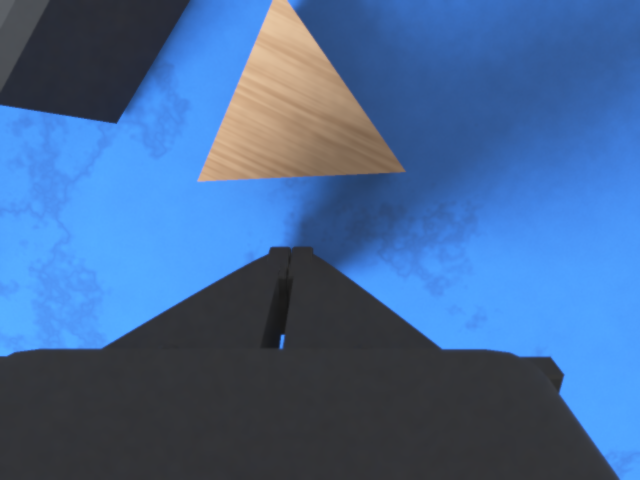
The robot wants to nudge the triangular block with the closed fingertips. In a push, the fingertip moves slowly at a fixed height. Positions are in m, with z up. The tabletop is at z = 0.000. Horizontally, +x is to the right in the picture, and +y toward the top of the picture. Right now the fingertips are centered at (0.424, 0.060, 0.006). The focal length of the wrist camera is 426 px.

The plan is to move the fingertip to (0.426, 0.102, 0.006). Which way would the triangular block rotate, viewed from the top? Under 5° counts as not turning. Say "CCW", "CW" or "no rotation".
no rotation

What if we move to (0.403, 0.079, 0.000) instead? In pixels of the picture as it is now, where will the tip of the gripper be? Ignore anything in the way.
(229, 211)
